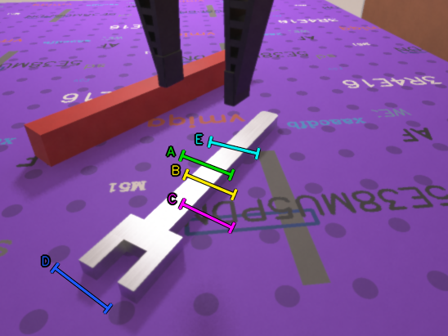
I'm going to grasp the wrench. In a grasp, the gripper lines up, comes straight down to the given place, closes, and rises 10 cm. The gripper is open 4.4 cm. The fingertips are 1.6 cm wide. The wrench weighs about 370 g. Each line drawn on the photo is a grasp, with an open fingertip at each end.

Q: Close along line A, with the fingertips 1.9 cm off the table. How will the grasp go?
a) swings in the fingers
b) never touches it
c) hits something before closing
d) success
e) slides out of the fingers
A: b
